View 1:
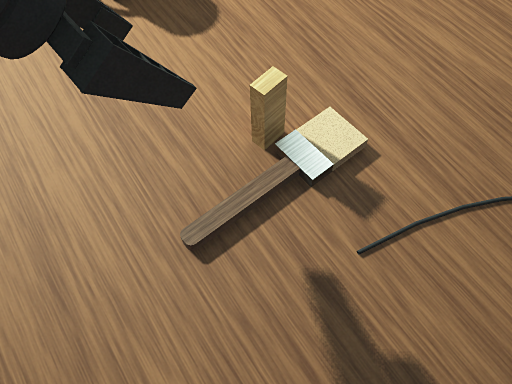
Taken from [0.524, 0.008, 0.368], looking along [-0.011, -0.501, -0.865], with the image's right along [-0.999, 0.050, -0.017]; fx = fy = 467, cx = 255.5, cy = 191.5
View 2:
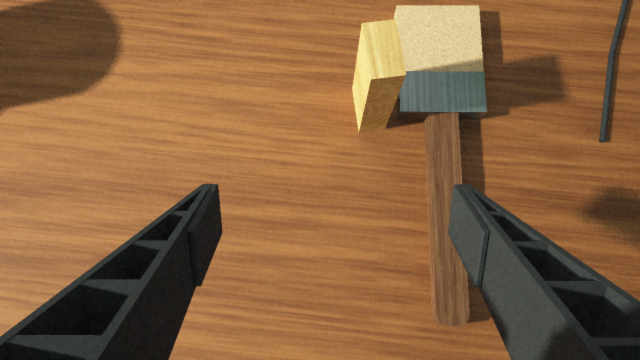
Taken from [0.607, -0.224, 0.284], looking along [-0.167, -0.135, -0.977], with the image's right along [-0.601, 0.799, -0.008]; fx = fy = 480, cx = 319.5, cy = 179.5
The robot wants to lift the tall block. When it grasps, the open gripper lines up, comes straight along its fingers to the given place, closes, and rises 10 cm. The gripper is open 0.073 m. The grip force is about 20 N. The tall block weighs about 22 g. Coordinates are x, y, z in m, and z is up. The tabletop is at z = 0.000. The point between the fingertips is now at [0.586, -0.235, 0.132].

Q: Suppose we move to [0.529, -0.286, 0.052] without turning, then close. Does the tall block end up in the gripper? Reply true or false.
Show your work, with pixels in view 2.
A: Open fingertips: [246, 86] and [388, 86]
Their height above the table: 0.052 m
Way in: a finger hits the tall block at [399, 77].
Answer: false

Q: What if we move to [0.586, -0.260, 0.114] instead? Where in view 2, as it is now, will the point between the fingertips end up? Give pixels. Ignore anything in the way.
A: [279, 176]

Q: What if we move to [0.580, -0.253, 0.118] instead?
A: [304, 172]
